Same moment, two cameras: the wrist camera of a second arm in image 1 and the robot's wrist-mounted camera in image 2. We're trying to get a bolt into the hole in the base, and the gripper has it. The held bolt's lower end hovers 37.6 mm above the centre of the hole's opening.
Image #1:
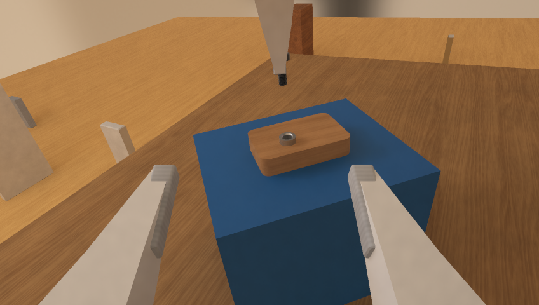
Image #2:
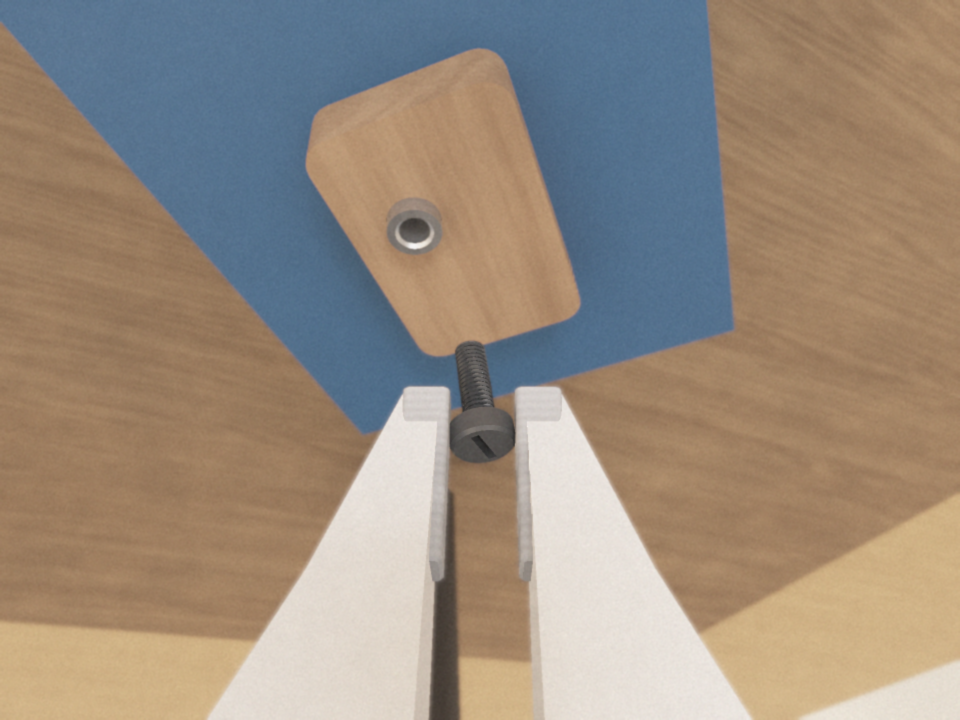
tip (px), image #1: (282, 84)
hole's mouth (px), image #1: (287, 136)
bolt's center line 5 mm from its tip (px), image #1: (282, 77)
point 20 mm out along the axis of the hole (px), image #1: (285, 112)
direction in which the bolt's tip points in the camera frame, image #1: [0.08, 0.85, 0.52]
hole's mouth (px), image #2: (414, 233)
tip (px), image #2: (469, 349)
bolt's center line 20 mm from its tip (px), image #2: (482, 437)
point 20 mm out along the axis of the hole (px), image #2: (415, 292)
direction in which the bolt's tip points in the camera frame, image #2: [-0.13, -0.76, 0.64]
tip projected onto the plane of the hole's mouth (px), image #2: (458, 229)
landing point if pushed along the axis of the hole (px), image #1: (286, 129)

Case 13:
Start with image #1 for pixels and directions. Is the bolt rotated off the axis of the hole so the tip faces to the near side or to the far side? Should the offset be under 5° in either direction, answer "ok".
ok

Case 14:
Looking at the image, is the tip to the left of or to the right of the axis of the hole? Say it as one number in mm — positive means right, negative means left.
-0.3

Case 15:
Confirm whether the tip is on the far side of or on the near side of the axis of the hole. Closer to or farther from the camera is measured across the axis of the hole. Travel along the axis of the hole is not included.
far side

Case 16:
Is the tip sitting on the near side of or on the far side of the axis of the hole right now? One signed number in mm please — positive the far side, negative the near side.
10.1

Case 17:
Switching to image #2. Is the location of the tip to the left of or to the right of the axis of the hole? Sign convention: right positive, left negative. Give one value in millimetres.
10.1
